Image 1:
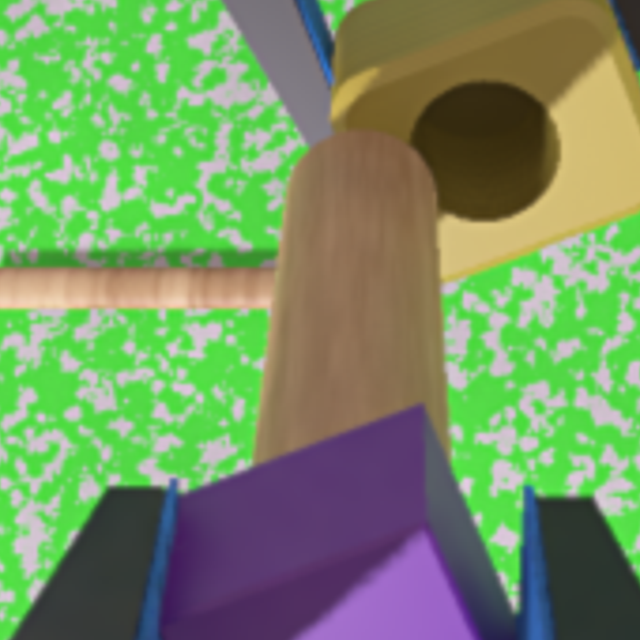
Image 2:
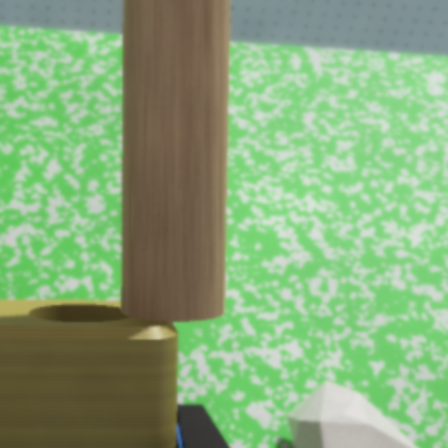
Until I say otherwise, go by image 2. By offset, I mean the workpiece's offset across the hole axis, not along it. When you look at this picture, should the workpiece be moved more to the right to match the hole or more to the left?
left

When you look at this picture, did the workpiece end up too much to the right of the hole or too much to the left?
right

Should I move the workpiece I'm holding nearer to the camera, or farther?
I should move it nearer.

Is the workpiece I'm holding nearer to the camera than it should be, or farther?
It's farther than it should be.

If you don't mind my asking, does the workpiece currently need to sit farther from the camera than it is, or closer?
closer

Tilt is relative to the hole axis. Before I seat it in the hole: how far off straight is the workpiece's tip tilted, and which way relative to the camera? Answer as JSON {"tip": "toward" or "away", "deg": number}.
{"tip": "away", "deg": 2}

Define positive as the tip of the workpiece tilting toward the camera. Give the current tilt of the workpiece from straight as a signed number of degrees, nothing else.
-2

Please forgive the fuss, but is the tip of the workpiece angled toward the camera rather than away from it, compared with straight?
No
